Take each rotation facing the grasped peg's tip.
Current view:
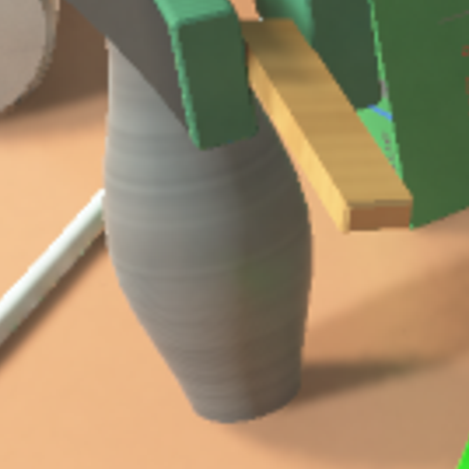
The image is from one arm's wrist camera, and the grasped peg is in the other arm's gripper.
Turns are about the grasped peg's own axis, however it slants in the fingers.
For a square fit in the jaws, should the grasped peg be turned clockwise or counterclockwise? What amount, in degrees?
counterclockwise, 14.6°
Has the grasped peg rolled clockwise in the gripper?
yes
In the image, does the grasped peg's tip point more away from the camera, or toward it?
toward
